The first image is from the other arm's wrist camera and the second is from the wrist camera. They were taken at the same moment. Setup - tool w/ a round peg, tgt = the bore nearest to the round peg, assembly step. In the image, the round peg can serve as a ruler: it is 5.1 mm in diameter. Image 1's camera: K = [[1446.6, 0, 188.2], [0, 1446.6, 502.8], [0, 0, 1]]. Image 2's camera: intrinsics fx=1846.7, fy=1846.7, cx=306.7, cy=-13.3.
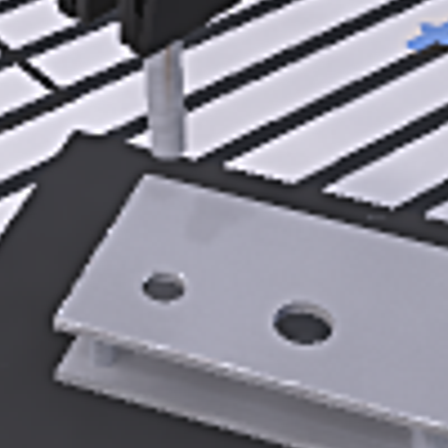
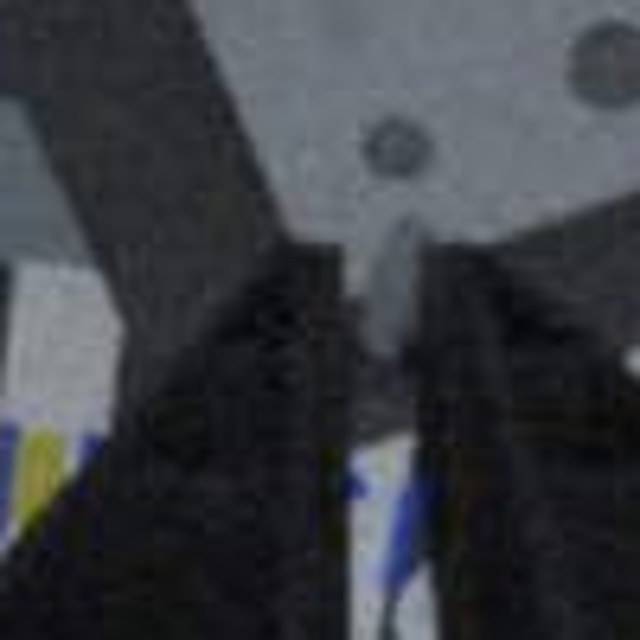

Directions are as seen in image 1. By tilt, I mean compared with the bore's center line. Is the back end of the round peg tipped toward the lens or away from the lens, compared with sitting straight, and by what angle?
Away from the lens, 7°

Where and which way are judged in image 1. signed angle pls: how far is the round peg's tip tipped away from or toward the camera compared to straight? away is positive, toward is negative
-7°

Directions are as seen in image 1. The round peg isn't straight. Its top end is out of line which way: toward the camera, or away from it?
away

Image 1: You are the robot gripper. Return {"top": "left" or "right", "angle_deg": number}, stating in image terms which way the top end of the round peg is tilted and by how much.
{"top": "left", "angle_deg": 4}
